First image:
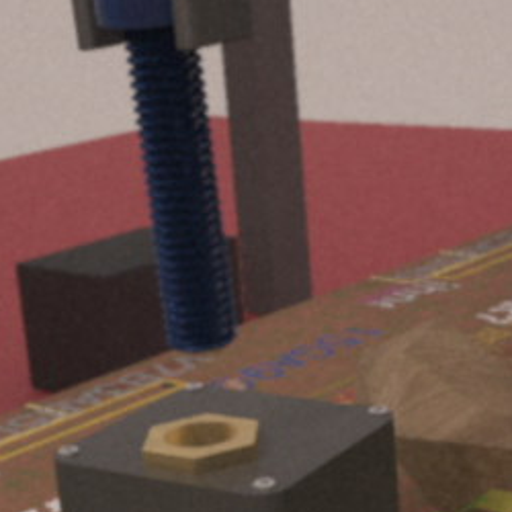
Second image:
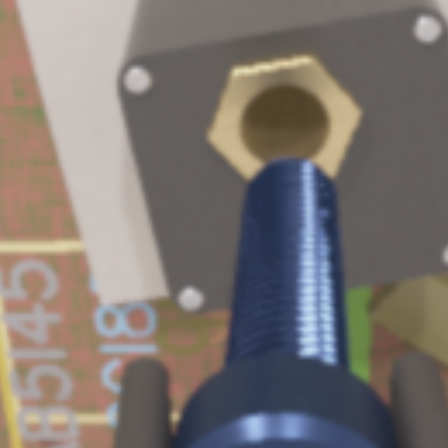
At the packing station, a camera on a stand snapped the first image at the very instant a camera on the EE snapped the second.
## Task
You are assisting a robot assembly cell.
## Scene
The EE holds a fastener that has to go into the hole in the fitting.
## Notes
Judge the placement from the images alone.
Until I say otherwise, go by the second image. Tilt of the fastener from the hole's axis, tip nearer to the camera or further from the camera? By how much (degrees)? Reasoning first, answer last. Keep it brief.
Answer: If it were straight, the fastener would be seen about 29° from end-on
It's seen about 23° from end-on
Its back end leans 29 - 23 = 6° nearer to the camera, so its tip points further from the camera
=> 6° further

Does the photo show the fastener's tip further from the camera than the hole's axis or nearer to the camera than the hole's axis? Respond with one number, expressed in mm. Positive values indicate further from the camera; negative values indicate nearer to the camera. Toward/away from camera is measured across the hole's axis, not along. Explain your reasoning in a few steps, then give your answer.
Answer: The second image: tip at [290, 198], hole at [284, 127]
The first image: tip at [202, 339], hole at [201, 434]
Let g be the gap along the axis, d the offset away from the second image's camera, and s the offset to the right in the second image
s ≈ -0.2 mm
In the second image it looks 15.0 mm out along the axis: 0.42 g + 0.91 d = 15.0
In the first image it looks 25.7 mm out along the axis: 0.94 g + 0.25 d + 0.23 s = 25.7
Solving: g = 26.2 mm, d = 4.4 mm
=> 4.4

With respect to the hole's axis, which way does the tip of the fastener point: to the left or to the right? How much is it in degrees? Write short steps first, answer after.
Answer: Tip at [290, 198]
50 mm back along its center line: [288, 314]
If it were straight, that would be at [303, 338]
The difference has a component of 12.9 px to the left
At about 5.93 px/mm, that's 12.9 / 5.93 = 2.2 mm
Its back end leans asin(2.2 / 50) = 3° that way, so its tip points to the right
=> 3° right
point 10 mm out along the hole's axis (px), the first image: [197, 400]
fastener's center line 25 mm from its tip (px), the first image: [191, 254]
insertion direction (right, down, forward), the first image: [0.07, 0.96, 0.27]
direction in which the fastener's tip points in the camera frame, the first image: [0.10, 0.92, 0.37]
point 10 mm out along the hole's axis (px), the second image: [286, 146]
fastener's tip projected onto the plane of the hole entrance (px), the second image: [285, 144]
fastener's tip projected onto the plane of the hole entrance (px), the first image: [211, 429]

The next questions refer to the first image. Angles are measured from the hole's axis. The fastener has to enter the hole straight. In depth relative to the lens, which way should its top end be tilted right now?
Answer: Away from the lens

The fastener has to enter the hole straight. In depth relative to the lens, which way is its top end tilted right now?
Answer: Toward the lens
